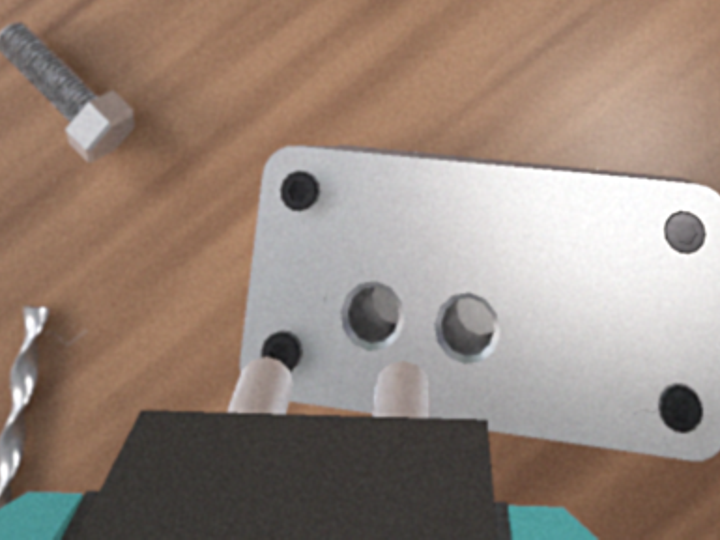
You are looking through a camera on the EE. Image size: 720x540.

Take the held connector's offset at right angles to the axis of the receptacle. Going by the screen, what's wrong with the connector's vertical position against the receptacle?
It's high

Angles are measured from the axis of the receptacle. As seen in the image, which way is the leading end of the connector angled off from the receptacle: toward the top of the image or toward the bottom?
top

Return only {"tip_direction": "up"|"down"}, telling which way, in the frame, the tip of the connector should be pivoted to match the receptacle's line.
{"tip_direction": "down"}

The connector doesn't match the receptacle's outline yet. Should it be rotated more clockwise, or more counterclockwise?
It should be rotated more clockwise.

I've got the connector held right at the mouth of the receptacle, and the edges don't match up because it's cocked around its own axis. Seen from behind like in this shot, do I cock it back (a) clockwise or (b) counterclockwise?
a

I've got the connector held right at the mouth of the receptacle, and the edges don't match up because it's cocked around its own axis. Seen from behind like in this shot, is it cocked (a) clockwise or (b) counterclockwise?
b

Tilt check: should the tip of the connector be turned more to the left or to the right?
right

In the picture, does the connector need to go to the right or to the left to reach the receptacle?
It needs to go to the right.

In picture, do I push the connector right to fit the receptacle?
Yes
